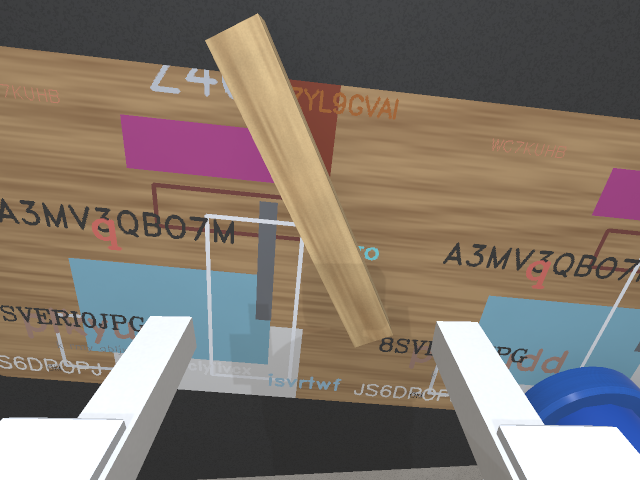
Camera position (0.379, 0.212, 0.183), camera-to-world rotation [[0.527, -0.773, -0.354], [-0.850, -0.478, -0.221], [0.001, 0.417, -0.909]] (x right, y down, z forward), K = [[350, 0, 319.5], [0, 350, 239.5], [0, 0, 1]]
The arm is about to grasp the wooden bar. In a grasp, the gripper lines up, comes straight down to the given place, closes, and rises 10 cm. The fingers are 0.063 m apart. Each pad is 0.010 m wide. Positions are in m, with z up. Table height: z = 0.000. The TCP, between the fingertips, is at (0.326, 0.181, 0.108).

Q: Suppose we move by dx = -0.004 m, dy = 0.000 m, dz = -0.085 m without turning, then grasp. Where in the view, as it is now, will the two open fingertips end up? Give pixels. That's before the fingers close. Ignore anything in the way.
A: (247, 221) and (376, 223)

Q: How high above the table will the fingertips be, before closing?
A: 0.023 m

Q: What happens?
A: The fingers miss it, and close on air.
